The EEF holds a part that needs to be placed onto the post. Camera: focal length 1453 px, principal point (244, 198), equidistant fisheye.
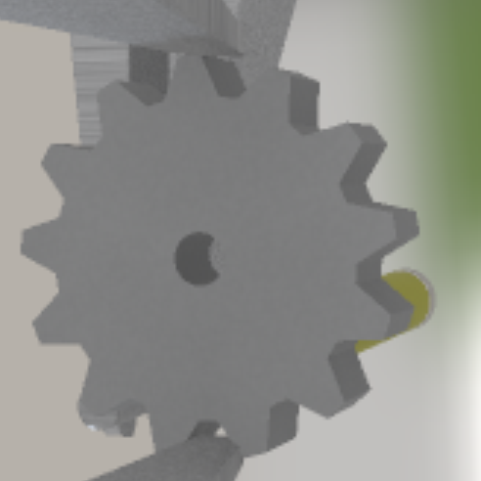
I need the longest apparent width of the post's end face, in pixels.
38 px
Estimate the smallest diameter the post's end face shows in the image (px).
33 px
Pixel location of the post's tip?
(96, 408)
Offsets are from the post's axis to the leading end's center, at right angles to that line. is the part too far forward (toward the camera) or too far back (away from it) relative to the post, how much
too far forward, 24.1 mm
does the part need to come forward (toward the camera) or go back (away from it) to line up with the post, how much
back, 24.1 mm
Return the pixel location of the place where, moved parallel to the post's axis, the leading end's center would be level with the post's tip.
(248, 252)
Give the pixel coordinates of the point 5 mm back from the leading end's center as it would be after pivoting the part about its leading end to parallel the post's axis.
(217, 257)
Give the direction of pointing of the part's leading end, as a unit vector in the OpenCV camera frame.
[0.35, -0.01, 0.94]
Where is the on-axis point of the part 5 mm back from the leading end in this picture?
(216, 256)
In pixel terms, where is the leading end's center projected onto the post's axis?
(77, 415)
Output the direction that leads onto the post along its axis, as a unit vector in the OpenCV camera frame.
[0.34, -0.02, 0.94]
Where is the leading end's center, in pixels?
(233, 254)
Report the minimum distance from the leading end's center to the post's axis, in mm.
27.4 mm
